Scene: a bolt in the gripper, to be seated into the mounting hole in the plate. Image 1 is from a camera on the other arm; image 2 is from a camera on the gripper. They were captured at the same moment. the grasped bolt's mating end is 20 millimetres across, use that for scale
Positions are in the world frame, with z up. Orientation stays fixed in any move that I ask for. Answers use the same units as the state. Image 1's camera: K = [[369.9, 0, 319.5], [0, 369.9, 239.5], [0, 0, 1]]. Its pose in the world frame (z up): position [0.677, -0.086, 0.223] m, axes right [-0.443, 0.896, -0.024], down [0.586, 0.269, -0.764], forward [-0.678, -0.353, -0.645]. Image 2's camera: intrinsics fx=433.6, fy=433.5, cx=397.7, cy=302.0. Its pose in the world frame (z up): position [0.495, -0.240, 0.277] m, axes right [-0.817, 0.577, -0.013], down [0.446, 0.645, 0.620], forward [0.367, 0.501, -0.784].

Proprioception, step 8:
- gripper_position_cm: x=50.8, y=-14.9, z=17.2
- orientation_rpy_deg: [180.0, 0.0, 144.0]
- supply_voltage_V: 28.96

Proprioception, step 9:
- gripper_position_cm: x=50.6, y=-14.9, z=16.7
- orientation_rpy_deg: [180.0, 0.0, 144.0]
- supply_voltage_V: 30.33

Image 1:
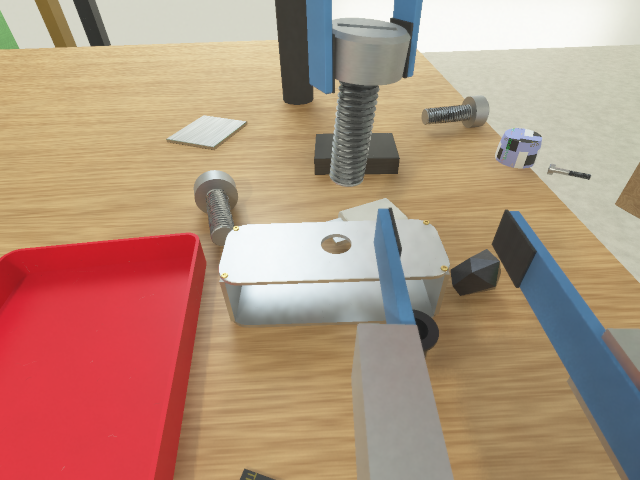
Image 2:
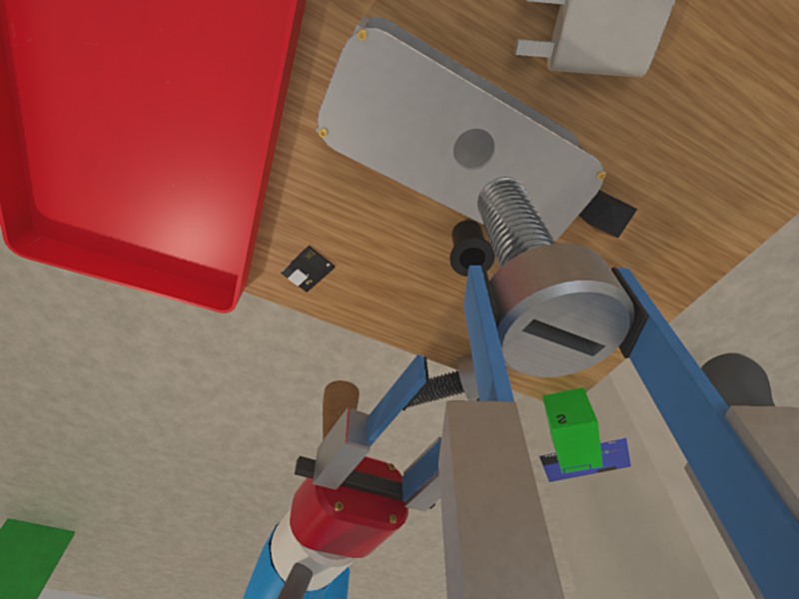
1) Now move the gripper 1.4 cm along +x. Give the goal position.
x=52.0, y=-14.9, z=16.7
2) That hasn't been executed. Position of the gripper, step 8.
x=50.8, y=-14.9, z=17.2
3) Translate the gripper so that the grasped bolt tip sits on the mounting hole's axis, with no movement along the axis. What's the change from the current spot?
x=0.3, y=-0.5, z=0.0
